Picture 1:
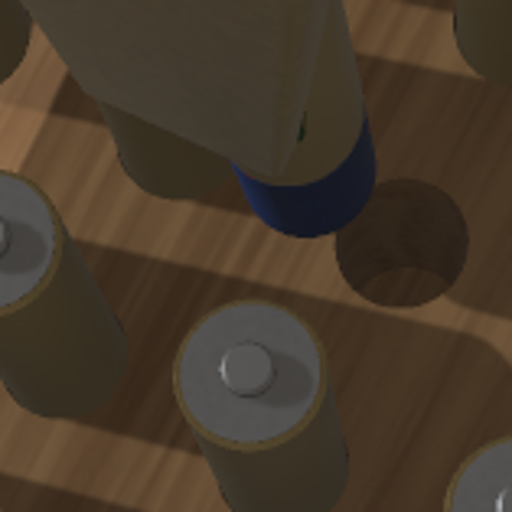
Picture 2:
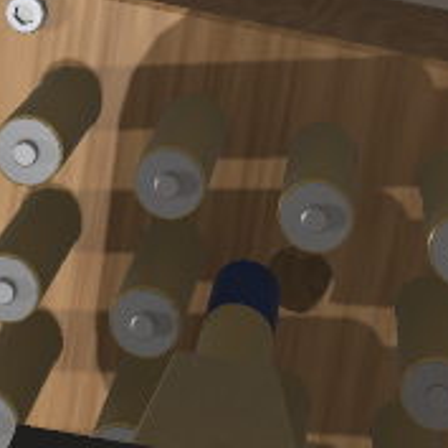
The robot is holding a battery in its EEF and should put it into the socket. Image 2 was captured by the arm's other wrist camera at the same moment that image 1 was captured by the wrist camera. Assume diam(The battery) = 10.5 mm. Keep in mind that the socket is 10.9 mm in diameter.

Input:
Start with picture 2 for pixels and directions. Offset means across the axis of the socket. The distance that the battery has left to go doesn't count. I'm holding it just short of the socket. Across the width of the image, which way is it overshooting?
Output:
To the left.

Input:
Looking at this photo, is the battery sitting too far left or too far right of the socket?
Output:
It's sitting too far left.

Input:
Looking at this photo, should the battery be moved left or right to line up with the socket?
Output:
It should be moved right.

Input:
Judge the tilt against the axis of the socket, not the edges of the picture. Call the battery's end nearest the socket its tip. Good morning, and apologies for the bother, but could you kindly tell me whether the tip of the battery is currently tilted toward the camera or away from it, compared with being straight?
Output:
Toward

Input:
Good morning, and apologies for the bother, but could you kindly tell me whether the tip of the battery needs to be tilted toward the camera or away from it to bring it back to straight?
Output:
Away

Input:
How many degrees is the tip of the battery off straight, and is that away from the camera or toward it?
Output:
5.1°, toward the camera
